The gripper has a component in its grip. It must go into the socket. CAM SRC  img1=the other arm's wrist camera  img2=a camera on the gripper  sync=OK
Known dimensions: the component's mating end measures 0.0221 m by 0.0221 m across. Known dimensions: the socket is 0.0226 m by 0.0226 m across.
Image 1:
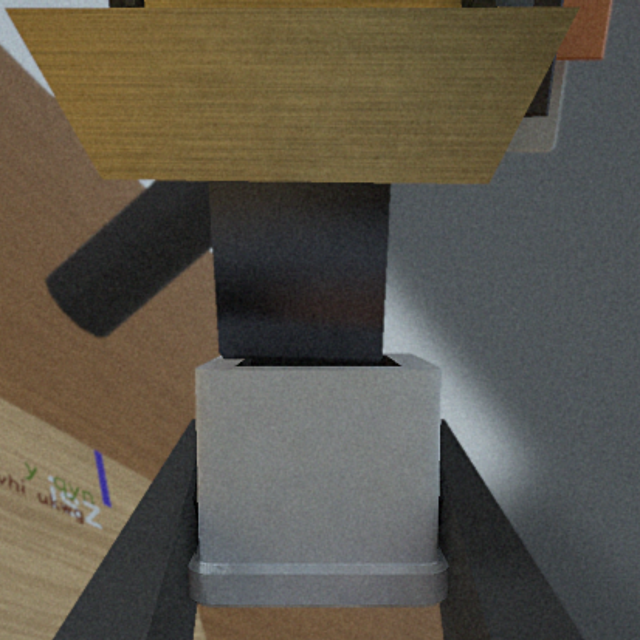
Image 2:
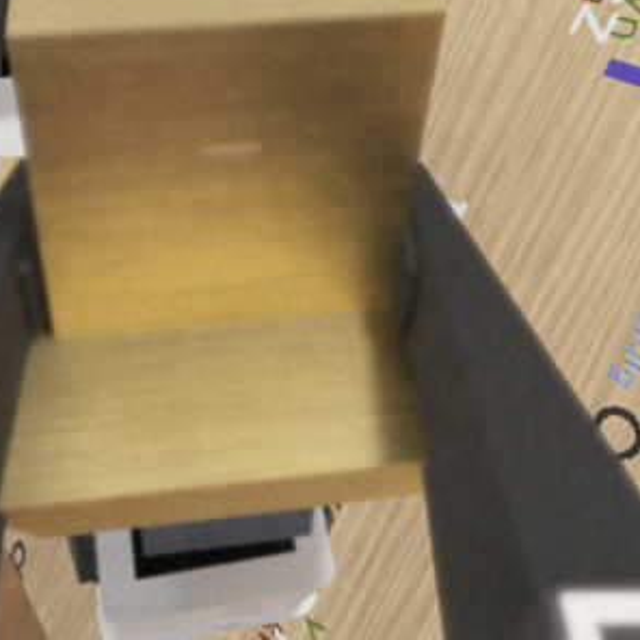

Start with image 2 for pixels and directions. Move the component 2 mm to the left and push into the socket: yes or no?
No. Swing the component's back end 3 degrees to the right and 17 degrees toward the bottom of the picture, pivoting on its leading end. Turn it 3 degrees anticlockwise, as seen from its back end. Then make that move, and slide it straight in.
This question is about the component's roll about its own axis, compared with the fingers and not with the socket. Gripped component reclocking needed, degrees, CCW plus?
-7°
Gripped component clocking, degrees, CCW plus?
+7°
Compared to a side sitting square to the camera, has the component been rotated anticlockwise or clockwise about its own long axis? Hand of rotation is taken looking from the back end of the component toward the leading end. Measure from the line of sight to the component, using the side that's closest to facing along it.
Anticlockwise
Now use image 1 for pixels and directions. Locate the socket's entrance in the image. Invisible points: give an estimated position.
(318, 360)
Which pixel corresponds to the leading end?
(306, 334)
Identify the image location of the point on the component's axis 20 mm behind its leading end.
(305, 198)
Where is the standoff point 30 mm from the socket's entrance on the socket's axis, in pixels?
(318, 155)
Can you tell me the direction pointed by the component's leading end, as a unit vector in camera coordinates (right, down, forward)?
[0.00, 0.91, 0.41]
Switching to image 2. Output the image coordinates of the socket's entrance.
(204, 479)
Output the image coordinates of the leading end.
(218, 471)
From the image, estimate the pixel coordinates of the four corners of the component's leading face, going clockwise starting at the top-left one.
(140, 413), (279, 398), (305, 536), (148, 555)
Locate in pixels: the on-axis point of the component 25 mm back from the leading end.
(219, 365)
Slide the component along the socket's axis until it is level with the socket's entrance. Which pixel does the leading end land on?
(216, 477)
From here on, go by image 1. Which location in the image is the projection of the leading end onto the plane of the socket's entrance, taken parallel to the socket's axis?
(306, 360)
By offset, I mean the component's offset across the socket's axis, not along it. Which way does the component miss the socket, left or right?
left
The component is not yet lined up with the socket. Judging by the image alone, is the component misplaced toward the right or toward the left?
Toward the left
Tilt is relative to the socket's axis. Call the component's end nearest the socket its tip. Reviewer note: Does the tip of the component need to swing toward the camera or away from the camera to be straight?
The tip needs to swing 18° toward the camera.
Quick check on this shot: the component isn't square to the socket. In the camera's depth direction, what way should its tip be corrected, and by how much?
Toward the camera, 18°
